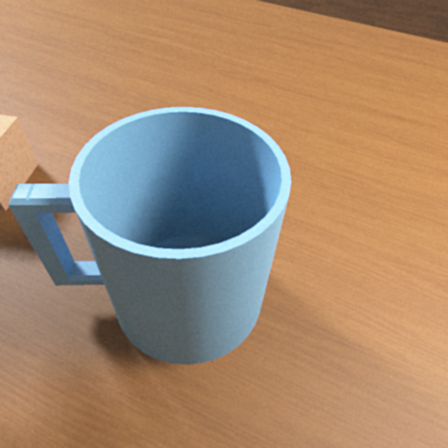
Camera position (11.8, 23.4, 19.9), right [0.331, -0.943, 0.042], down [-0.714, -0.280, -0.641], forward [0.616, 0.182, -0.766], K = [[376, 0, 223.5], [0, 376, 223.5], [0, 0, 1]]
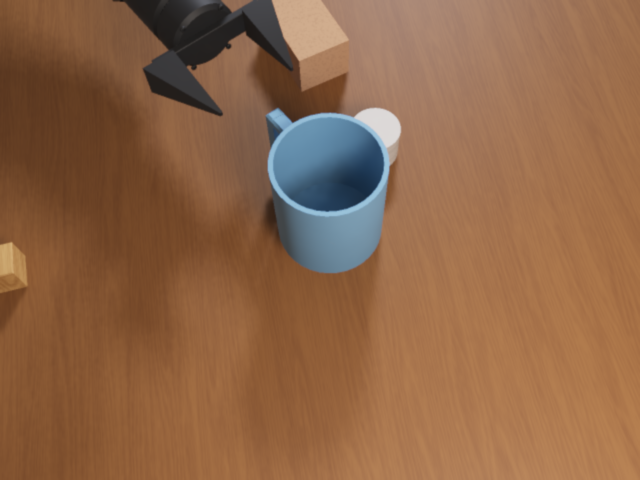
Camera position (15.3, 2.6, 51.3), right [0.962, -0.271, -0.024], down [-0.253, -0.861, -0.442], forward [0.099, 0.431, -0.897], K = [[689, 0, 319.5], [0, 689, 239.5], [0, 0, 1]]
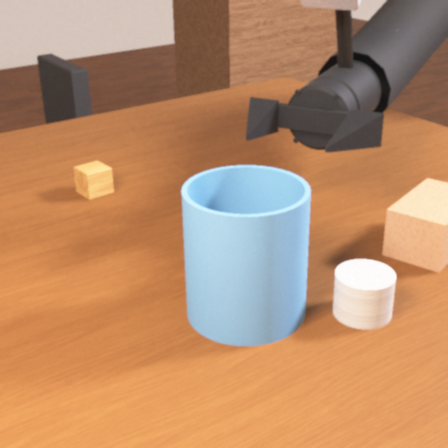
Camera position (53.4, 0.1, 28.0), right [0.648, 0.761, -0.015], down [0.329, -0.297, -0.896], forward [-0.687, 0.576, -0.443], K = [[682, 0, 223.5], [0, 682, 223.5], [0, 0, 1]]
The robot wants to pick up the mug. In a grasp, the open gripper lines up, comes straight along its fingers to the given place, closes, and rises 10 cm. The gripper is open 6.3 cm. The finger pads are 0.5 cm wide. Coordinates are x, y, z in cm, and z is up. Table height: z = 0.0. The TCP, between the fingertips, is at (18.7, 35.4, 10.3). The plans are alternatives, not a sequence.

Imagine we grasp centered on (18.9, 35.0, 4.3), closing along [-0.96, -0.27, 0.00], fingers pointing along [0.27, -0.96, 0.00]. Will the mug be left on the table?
Yes

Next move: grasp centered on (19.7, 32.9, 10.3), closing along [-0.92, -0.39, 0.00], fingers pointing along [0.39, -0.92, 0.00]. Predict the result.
The fingers miss it, and close on air.

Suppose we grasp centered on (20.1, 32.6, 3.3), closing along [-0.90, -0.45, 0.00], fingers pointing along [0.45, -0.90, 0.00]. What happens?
It's held firmly, and lifts cleanly.

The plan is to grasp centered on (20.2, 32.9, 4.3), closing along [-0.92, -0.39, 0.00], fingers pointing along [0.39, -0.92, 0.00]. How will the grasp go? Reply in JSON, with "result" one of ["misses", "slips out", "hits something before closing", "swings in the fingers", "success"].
{"result": "success"}

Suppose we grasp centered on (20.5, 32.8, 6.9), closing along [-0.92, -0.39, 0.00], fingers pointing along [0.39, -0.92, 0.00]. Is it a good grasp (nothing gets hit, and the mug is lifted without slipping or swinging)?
Yes.

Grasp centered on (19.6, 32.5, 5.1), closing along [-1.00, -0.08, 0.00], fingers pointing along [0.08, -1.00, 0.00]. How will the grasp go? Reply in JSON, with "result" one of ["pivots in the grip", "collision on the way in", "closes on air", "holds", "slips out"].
{"result": "collision on the way in"}

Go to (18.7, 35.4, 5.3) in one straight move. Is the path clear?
Yes.
